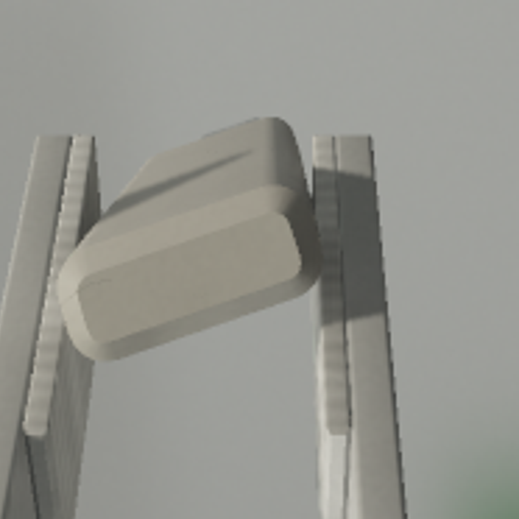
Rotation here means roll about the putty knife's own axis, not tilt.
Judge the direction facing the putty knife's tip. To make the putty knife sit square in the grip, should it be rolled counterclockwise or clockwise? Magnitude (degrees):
counterclockwise, 18°
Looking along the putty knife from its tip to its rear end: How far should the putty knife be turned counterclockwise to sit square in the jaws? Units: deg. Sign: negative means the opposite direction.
18
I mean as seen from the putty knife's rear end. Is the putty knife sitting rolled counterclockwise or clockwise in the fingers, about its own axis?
counterclockwise
